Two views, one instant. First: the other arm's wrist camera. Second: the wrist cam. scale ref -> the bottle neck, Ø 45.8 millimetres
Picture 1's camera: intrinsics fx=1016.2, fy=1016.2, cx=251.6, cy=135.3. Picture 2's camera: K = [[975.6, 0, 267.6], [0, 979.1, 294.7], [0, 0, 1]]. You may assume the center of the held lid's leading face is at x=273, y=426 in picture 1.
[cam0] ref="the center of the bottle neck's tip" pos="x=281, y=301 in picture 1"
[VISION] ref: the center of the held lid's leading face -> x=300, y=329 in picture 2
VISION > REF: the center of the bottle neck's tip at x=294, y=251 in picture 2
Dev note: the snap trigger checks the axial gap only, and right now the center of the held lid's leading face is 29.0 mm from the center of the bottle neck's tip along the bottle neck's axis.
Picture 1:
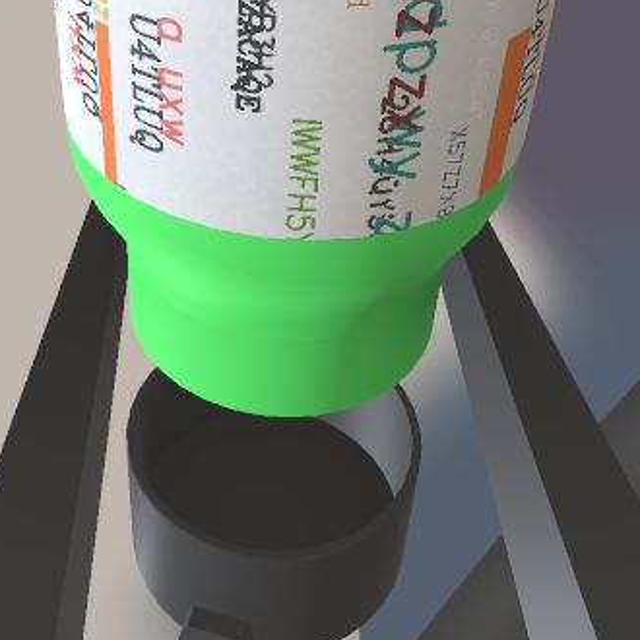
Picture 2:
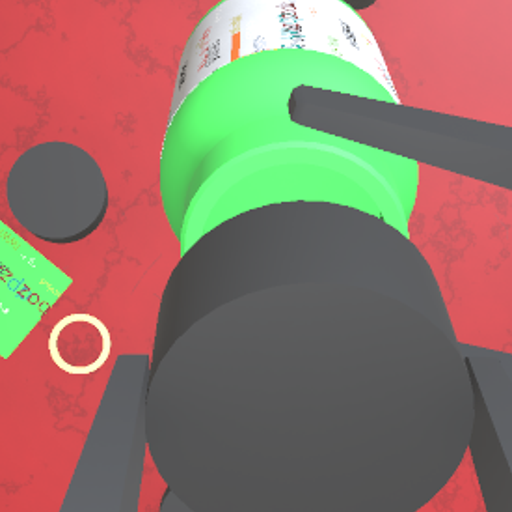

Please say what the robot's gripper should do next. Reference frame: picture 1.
It's lined up and straight, so guide it straight on.
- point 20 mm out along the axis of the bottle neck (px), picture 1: x=276, y=390
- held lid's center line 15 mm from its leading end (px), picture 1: x=270, y=483
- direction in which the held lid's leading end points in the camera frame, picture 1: [0.03, -0.83, -0.56]
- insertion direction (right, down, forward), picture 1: [0.03, -0.82, -0.57]
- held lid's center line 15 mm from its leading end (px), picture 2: x=305, y=380
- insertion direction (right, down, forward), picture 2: [-0.02, -0.51, 0.86]
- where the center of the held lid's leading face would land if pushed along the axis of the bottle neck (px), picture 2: x=294, y=251
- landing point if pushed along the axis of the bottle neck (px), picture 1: x=281, y=301
